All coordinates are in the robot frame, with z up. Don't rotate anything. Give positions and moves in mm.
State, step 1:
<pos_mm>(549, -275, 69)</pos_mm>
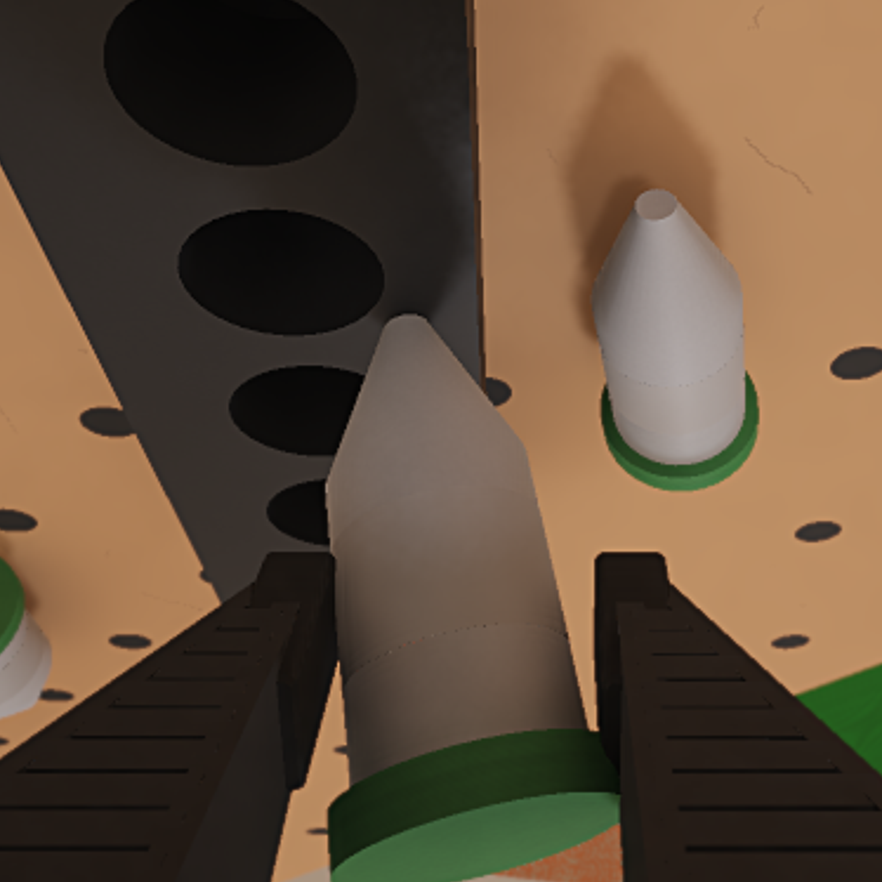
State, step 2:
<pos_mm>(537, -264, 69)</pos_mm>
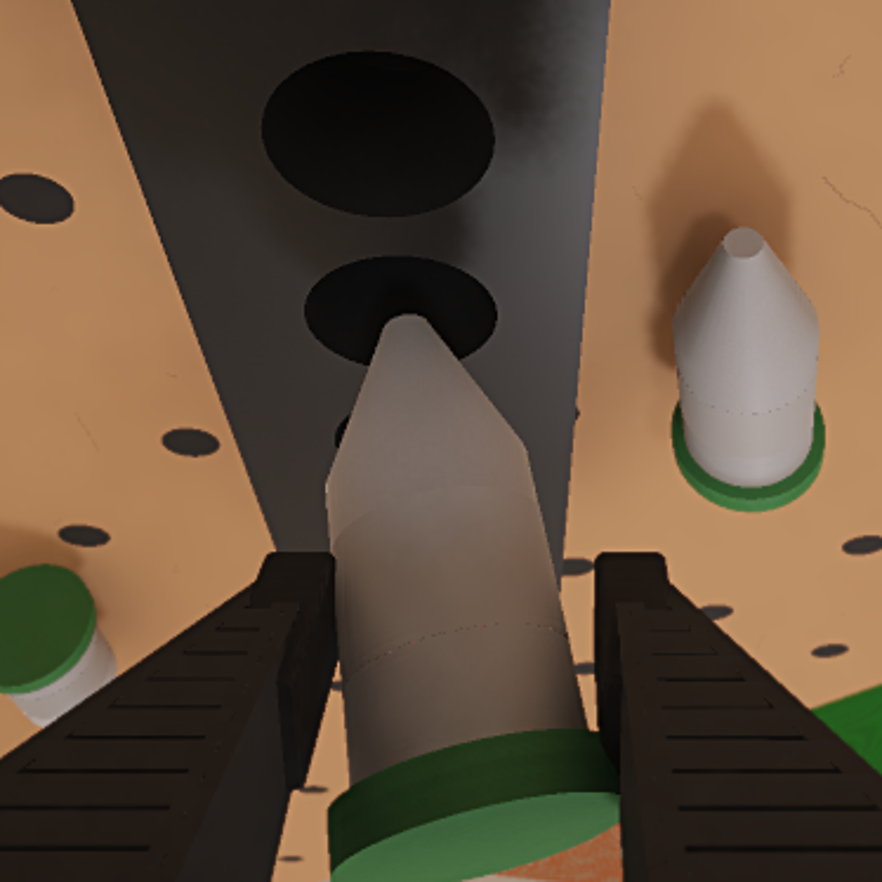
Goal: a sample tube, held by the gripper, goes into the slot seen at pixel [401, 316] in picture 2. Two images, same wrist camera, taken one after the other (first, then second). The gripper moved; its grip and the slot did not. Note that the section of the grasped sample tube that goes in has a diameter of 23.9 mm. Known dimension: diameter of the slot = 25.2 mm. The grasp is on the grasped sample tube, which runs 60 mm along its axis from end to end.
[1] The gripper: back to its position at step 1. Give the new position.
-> (549, -275, 69)
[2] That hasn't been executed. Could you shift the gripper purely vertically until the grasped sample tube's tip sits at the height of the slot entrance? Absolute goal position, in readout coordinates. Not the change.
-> (537, -264, 68)
